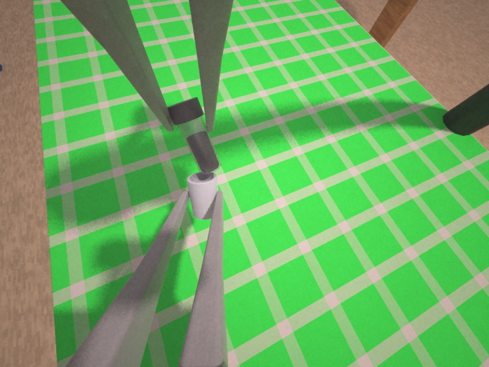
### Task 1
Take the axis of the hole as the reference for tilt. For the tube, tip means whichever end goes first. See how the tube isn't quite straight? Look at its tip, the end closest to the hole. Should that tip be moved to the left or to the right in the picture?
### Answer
Left
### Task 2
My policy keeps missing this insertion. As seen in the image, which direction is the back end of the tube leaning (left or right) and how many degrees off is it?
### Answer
Left, 16 degrees
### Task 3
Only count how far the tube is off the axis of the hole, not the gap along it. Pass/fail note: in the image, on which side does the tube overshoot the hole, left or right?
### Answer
Right
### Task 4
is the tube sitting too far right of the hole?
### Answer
yes
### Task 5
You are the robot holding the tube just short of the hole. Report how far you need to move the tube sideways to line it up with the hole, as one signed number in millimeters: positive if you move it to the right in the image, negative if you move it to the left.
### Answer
-6.6 mm
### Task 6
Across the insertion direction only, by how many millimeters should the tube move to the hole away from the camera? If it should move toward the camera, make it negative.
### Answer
-3.9 mm
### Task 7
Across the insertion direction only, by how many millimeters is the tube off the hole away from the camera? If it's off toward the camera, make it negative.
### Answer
+3.9 mm
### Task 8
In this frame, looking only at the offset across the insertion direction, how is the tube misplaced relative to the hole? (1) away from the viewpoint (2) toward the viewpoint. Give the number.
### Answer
1
